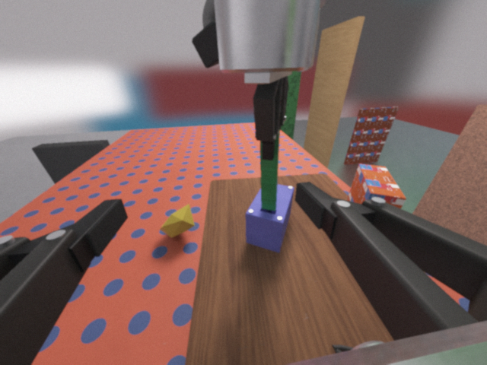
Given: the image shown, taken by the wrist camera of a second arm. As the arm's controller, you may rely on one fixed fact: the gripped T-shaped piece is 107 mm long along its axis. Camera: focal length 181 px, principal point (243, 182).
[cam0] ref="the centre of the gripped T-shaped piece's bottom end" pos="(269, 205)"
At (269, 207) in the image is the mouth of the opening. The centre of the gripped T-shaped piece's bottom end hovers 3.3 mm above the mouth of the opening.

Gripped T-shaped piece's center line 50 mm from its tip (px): (270, 174)
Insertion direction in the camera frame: [0.02, 0.85, 0.52]
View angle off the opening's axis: 51°
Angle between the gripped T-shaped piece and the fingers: 5°
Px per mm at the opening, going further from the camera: 0.5
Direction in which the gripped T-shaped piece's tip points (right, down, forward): [0.08, 0.80, 0.60]
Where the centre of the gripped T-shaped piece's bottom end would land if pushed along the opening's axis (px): (269, 207)
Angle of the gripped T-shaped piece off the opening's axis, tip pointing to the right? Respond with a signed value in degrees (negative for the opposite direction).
2
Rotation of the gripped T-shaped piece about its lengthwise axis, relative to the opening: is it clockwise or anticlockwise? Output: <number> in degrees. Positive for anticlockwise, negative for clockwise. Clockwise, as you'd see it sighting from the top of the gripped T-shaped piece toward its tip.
4
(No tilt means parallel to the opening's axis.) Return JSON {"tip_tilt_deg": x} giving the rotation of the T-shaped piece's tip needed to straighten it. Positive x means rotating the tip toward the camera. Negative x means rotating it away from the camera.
{"tip_tilt_deg": 6}
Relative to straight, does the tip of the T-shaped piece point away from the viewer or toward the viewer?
away
